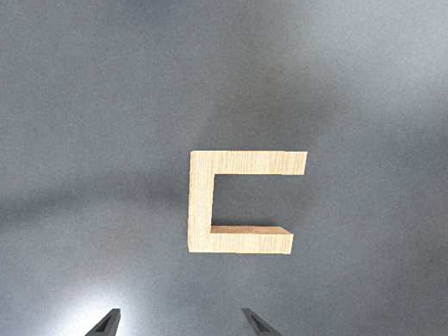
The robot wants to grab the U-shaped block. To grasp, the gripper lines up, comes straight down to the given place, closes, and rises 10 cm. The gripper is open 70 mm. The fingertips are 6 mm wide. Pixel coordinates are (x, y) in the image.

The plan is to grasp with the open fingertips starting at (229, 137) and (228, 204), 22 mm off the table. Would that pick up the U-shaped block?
Yes.
